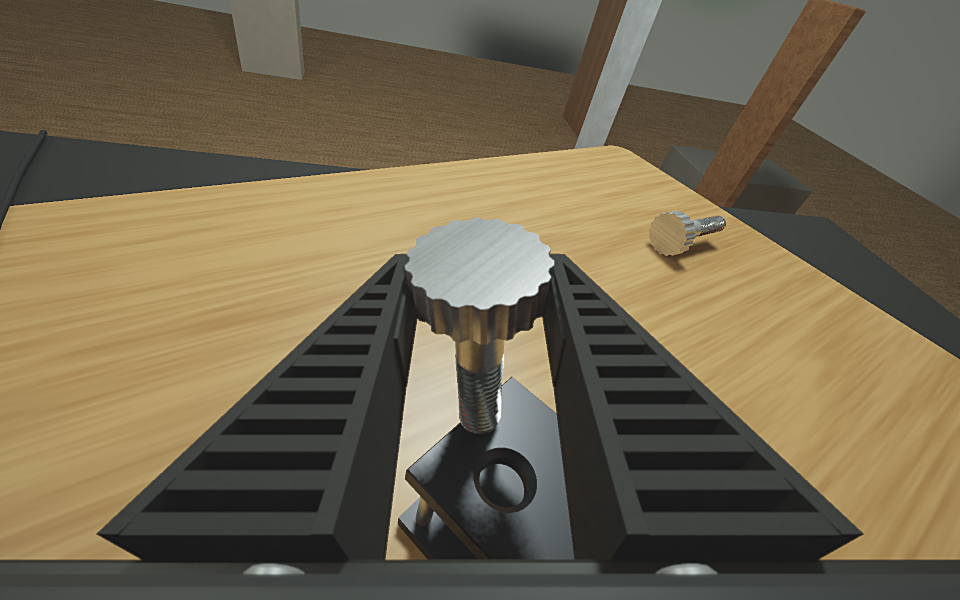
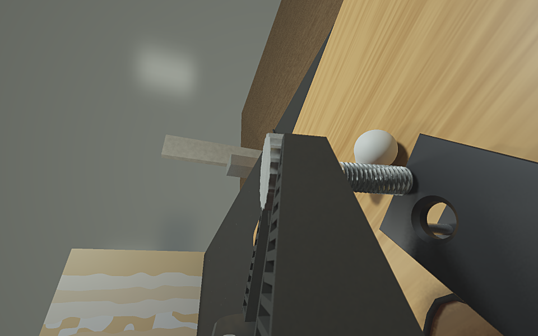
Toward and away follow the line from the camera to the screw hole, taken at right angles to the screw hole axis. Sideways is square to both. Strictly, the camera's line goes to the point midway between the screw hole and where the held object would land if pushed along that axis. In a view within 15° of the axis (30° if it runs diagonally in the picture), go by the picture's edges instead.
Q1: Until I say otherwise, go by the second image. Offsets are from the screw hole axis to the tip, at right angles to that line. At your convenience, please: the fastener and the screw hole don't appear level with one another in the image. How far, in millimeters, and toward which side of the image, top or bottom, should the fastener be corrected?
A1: Toward the bottom, 13 mm
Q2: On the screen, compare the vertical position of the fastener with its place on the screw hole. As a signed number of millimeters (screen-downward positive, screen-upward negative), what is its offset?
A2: -13 mm
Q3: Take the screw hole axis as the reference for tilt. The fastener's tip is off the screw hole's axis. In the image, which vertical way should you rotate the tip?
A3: Down
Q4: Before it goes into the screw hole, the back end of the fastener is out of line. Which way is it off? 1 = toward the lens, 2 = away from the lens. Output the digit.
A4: 2
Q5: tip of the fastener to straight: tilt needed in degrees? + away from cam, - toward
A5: +10°
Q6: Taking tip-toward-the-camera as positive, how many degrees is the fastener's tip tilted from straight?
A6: 10 degrees
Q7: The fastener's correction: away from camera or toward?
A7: Toward the camera.
